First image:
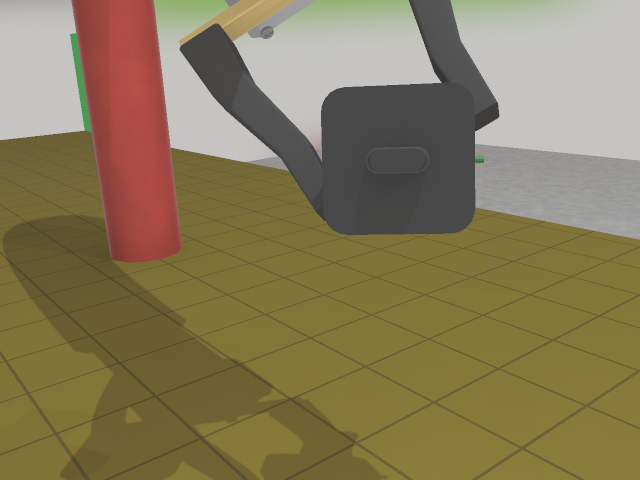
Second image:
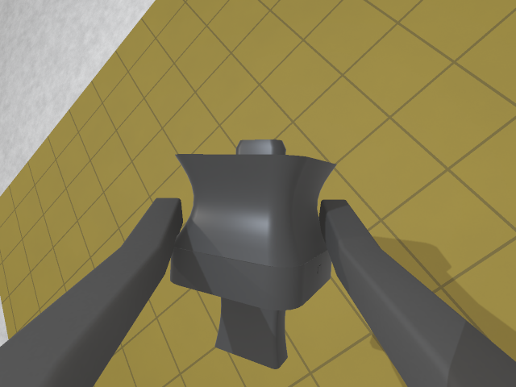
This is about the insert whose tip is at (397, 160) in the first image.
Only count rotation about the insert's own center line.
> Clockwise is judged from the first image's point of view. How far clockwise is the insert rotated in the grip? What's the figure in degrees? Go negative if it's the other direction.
29.7

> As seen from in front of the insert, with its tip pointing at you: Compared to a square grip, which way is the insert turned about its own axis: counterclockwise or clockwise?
Clockwise

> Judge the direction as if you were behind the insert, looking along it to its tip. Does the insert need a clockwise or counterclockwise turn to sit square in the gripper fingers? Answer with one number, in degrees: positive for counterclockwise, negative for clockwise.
-29.7

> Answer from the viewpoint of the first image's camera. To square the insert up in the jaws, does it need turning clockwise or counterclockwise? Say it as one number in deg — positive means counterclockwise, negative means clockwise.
29.7
